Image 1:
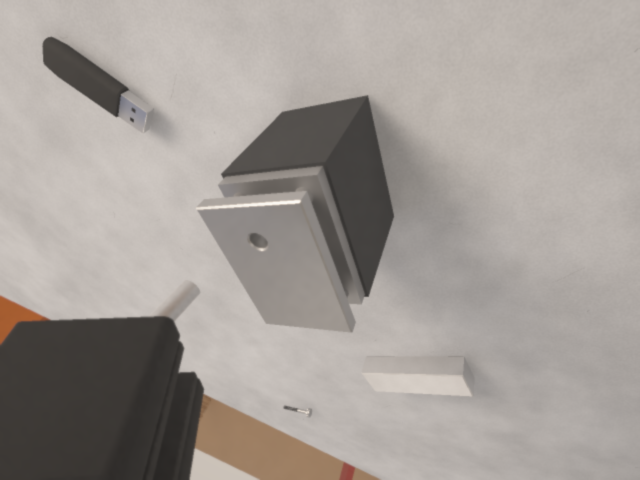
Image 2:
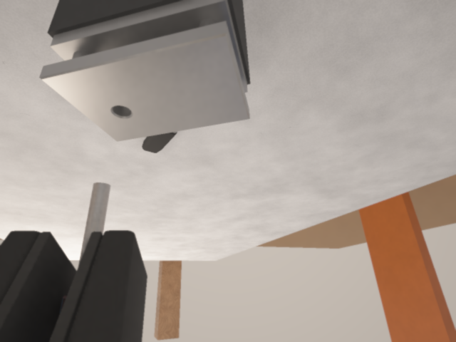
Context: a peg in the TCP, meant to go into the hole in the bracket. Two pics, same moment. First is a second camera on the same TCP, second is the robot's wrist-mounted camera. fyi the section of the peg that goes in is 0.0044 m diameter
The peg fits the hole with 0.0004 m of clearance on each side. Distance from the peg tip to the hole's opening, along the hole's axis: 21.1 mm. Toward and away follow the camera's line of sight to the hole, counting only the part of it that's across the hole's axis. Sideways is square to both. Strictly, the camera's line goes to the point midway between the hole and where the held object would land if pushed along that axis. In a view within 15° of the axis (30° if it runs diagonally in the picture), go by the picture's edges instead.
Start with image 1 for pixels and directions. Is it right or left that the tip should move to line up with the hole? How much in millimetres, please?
right, 6.1 mm
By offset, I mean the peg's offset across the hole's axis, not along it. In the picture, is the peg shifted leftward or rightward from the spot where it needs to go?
It's shifted leftward.
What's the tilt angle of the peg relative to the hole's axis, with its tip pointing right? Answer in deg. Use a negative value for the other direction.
5
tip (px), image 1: x=191, y=287
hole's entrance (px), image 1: x=257, y=241
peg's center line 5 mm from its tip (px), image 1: x=175, y=304
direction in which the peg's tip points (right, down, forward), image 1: [0.41, -0.61, 0.68]
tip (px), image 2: x=102, y=184
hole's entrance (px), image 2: x=121, y=112
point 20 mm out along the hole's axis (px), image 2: x=111, y=174
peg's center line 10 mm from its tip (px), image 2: x=95, y=221
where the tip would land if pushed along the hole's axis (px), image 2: x=113, y=121
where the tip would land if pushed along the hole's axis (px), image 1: x=238, y=226
